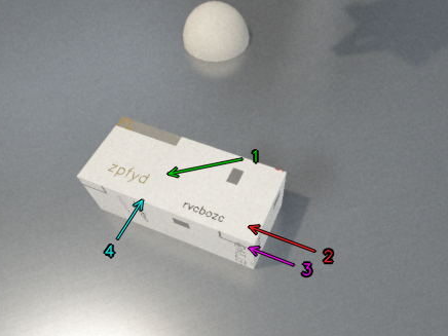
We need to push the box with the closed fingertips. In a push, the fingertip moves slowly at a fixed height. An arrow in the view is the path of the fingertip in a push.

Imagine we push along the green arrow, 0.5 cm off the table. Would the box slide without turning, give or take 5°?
No
